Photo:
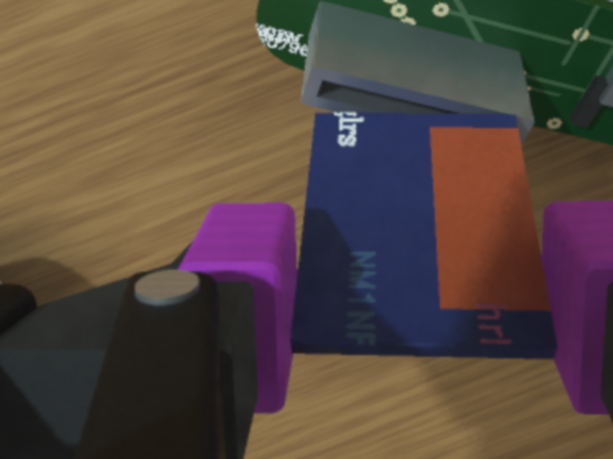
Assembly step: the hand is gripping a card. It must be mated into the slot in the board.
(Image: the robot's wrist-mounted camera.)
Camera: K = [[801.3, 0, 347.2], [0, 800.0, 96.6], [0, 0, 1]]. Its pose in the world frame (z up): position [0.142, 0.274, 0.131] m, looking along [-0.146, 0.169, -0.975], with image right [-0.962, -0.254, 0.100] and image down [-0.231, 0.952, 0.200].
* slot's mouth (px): (417, 112)
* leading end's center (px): (414, 118)
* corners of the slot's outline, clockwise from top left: (322, 79), (517, 127), (508, 142), (316, 96)
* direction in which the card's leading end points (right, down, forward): [0.04, -0.64, 0.77]
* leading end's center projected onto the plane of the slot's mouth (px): (414, 117)
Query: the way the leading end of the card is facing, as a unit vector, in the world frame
[0.00, -0.49, -0.87]
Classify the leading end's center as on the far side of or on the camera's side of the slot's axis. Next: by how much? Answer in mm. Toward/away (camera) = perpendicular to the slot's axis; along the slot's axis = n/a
far side, 1 mm
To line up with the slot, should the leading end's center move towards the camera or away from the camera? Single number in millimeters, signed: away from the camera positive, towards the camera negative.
-1
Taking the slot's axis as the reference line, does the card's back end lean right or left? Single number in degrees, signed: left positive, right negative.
+0.1
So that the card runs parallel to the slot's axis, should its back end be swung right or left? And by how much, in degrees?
right, 0.1 deg
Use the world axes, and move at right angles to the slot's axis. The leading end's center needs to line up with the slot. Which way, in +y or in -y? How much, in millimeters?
-y, 1 mm
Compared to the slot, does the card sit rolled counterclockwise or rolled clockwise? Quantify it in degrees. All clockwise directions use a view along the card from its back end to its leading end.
counterclockwise, 17.1 deg
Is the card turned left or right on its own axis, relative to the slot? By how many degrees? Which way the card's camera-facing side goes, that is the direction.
left, 17.1 deg
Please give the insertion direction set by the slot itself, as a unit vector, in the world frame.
[0.00, -0.49, -0.87]
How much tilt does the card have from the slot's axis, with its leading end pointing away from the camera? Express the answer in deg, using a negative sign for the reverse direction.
+0.3
